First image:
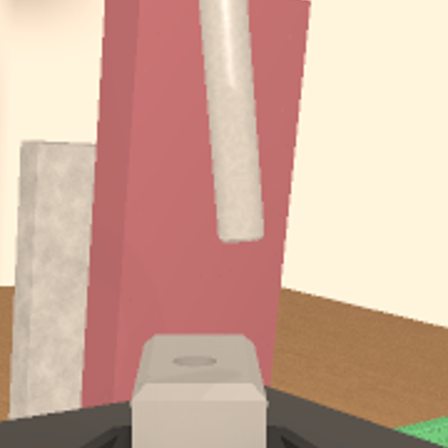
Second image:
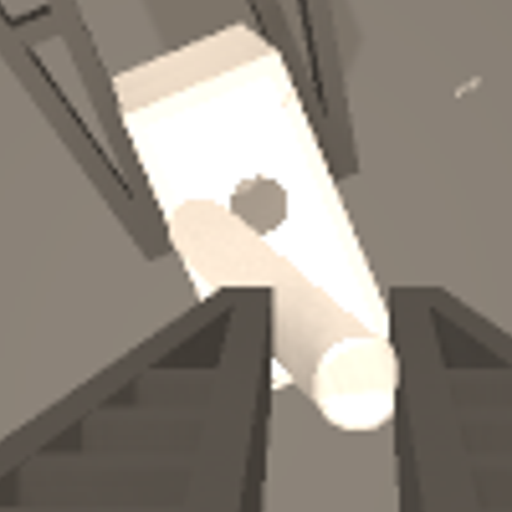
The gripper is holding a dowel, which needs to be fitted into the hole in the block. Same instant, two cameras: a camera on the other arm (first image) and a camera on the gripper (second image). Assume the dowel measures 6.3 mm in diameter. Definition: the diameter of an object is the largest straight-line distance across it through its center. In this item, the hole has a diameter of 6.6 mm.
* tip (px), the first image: [241, 239]
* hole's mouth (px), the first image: [194, 361]
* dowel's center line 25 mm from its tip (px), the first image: [227, 52]
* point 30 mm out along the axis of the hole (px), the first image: [194, 151]
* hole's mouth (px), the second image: [258, 205]
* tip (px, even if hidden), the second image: [200, 227]
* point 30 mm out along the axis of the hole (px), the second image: [286, 251]
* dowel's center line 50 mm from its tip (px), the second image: [301, 325]
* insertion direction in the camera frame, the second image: [-0.11, -0.12, 0.99]
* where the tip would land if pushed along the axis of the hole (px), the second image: [190, 201]
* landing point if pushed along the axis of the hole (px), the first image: [240, 366]
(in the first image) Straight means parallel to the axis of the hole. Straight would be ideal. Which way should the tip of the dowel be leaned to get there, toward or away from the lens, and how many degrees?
Away from the lens, 2°
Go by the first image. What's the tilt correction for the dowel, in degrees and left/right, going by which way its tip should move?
5° left
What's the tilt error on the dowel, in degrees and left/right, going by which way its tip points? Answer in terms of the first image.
5° right
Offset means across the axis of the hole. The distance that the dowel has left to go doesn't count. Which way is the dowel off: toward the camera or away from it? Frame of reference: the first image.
Toward the camera, 3 mm.
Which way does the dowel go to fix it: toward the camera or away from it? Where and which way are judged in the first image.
Away from the camera, 3 mm.
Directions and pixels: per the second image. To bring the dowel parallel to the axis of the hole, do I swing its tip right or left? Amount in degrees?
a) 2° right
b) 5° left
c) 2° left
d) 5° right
d
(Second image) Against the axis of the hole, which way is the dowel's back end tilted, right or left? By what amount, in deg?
right, 5°
